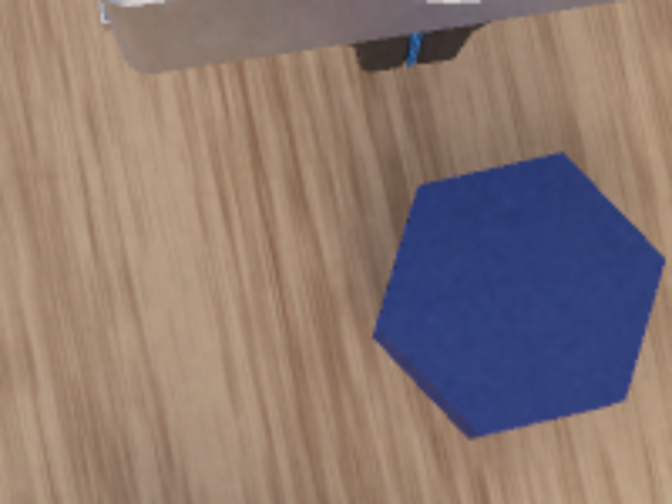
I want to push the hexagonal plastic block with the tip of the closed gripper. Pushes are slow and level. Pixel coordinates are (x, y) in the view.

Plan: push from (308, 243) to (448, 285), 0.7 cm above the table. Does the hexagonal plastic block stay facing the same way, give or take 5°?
Yes
